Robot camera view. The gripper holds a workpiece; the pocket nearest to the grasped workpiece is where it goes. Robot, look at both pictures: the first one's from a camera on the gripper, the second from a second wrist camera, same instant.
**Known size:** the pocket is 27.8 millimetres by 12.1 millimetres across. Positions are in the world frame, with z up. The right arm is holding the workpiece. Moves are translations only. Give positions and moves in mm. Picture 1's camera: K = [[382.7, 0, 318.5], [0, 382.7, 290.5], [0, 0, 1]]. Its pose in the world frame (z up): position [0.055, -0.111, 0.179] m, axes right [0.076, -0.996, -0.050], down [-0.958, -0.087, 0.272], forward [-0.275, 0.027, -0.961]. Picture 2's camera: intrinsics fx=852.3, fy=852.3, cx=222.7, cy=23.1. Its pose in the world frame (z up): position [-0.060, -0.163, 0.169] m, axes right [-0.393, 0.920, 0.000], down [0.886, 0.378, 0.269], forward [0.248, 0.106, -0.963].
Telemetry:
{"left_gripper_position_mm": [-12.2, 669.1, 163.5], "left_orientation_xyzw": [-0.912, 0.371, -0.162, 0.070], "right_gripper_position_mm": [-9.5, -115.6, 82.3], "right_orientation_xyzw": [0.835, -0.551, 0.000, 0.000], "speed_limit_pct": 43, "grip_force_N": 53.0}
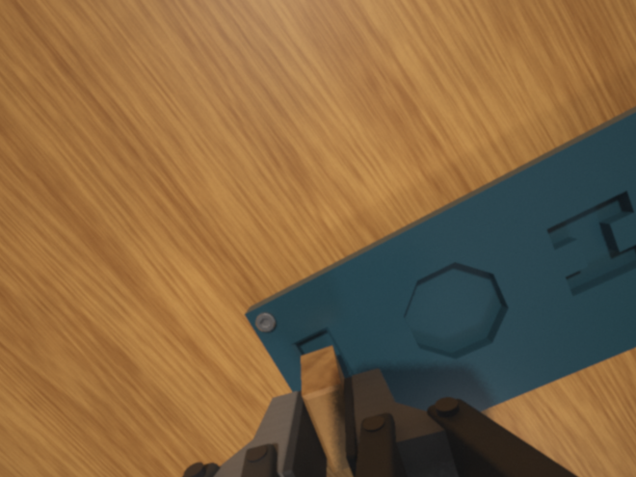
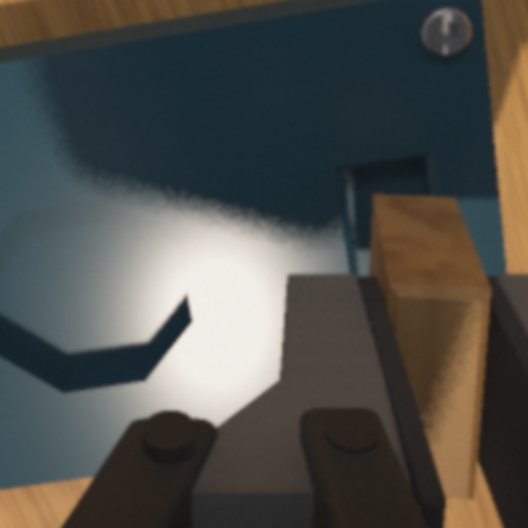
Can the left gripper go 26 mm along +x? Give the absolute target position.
[13.8, 669.1, 163.5]

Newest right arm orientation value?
[0.835, -0.551, 0.000, 0.000]

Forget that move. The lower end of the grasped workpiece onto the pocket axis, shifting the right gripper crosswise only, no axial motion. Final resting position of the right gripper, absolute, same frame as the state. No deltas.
[-9.3, -115.5, 82.3]
